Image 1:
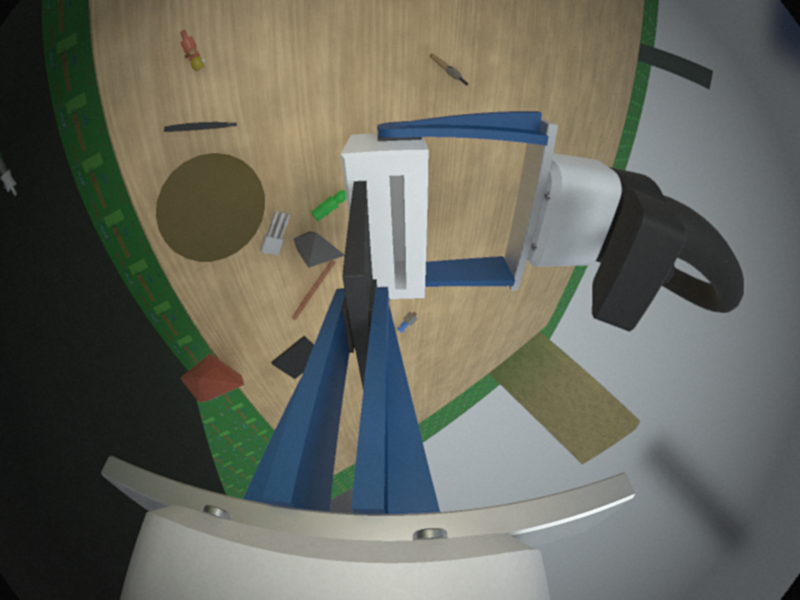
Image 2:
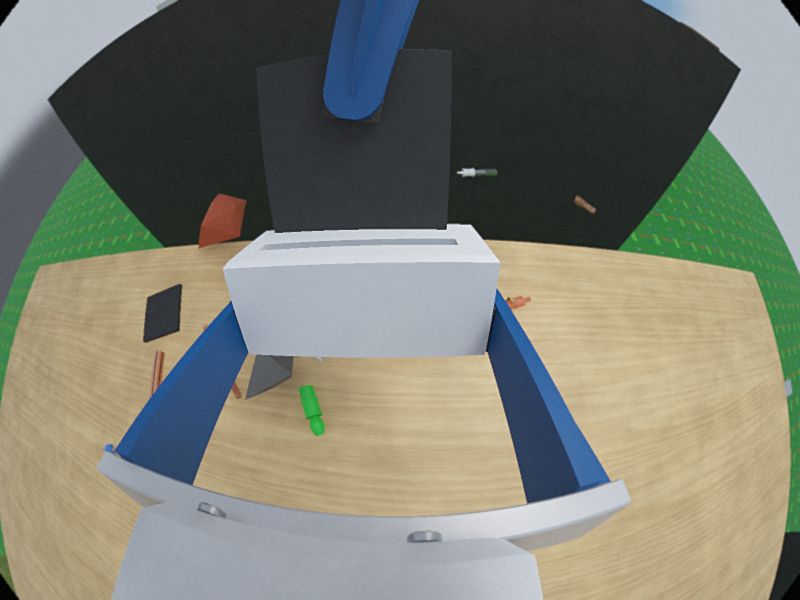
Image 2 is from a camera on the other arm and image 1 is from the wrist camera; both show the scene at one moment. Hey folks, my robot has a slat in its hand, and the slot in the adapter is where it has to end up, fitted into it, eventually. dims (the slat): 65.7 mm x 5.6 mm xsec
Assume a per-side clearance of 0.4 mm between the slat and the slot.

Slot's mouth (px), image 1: (399, 239)
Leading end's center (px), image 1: (364, 243)
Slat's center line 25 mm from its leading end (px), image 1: (364, 275)
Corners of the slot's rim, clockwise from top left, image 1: (389, 175), (404, 175), (406, 289), (395, 289)
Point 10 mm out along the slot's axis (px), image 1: (399, 251)
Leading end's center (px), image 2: (357, 227)
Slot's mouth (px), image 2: (354, 242)
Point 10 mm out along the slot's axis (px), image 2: (352, 212)
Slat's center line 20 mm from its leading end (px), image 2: (354, 175)
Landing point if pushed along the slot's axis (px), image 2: (357, 228)
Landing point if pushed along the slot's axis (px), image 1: (364, 242)
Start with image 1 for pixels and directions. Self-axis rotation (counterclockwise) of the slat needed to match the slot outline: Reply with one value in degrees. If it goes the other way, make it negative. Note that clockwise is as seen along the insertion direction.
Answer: 2
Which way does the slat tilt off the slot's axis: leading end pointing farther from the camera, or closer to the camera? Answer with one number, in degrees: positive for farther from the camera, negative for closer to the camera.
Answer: 1
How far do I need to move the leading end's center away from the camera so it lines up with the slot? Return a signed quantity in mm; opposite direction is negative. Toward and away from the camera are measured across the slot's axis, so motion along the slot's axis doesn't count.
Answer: -3
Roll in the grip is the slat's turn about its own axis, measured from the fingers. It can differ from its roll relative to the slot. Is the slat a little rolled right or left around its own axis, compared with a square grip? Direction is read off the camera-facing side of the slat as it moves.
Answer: Right
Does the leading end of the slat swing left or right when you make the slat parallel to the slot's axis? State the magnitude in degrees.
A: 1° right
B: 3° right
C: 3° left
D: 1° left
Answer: B
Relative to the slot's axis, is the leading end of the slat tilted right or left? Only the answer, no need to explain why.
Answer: Left
